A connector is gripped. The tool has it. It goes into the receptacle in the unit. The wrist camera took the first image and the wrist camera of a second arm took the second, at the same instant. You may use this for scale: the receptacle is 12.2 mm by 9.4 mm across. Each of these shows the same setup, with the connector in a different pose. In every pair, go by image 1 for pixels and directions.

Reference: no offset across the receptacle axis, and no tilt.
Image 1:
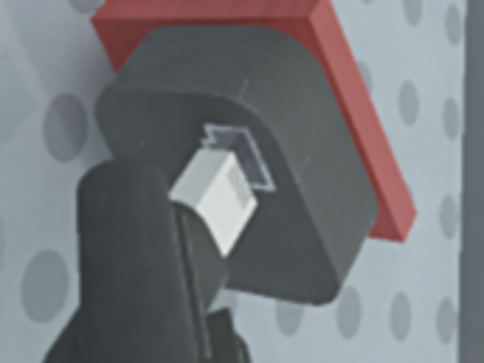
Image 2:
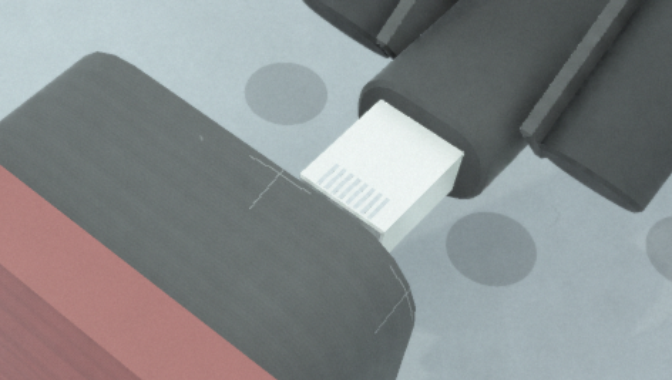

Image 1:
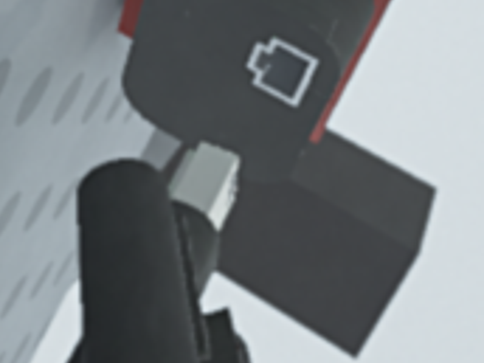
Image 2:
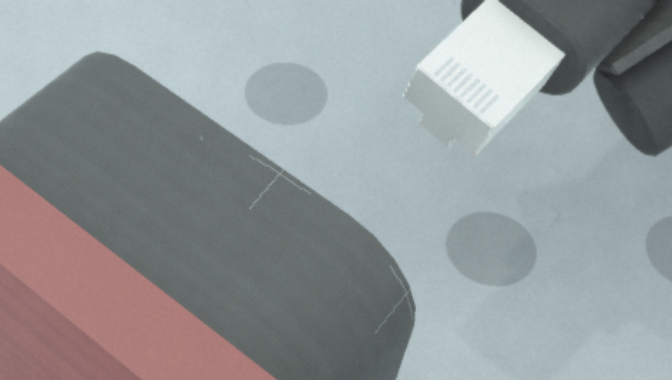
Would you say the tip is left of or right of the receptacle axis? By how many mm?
1.4 mm left

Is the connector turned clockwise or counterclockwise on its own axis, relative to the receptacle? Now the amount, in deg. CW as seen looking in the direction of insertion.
11° counterclockwise
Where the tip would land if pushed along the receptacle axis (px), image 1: [276, 71]
